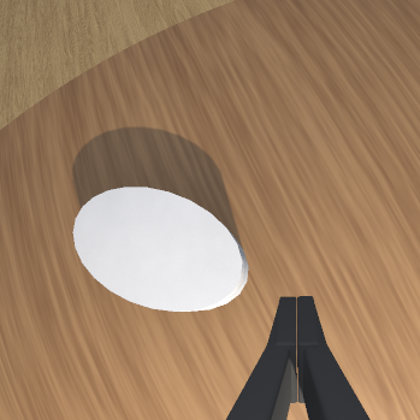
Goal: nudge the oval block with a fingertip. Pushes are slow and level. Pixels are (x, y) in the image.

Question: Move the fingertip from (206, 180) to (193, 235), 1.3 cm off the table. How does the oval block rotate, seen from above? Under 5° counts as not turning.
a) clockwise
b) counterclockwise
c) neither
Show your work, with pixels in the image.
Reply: In the image, it goes mostly down.
The center of mass is at (156, 249).
The push's line passes right of the center of mass.
Pushing down, right of the center of mass, turns it clockwise.
Answer: a
